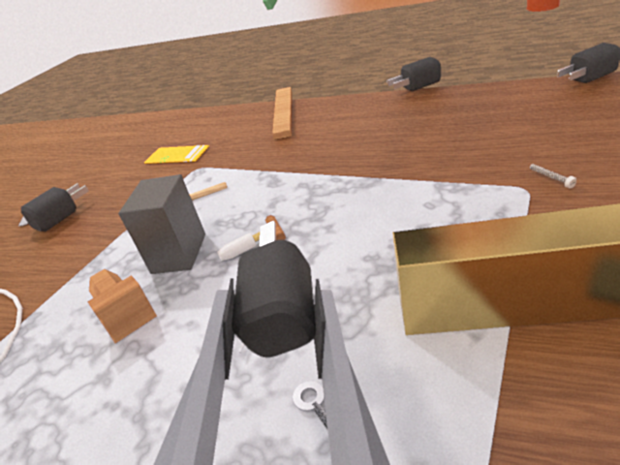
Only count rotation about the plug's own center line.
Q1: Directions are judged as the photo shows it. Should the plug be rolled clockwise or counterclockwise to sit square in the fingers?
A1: Clockwise
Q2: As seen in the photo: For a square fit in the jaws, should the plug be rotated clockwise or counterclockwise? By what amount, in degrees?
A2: 29 degrees clockwise
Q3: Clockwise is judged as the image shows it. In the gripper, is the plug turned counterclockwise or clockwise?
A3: Counterclockwise
